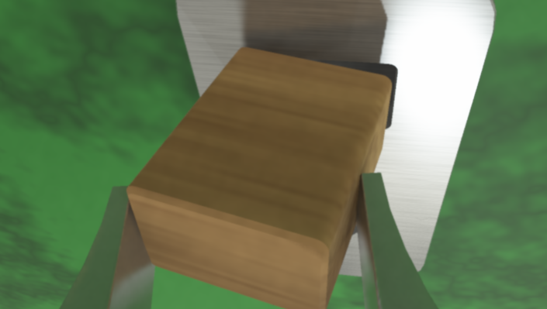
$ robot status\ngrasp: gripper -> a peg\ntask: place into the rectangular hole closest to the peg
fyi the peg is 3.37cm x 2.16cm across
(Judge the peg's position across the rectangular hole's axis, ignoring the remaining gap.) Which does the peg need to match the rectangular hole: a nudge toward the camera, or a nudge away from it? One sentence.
It needs a nudge away from the camera.

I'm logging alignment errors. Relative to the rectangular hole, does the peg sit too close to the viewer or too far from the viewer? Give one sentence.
It sits too close to the viewer.

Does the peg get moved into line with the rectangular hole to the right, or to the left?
right

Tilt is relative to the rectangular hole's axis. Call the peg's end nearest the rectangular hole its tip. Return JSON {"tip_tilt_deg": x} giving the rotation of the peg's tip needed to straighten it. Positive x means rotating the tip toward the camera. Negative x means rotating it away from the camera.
{"tip_tilt_deg": 6.5}

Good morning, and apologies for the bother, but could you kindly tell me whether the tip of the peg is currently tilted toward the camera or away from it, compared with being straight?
Away

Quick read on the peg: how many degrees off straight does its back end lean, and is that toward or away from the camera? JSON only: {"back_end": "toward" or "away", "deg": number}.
{"back_end": "toward", "deg": 6.5}

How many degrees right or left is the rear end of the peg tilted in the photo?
12.7° left.

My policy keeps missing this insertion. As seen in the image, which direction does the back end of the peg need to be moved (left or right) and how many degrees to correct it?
Right, 12.7 degrees
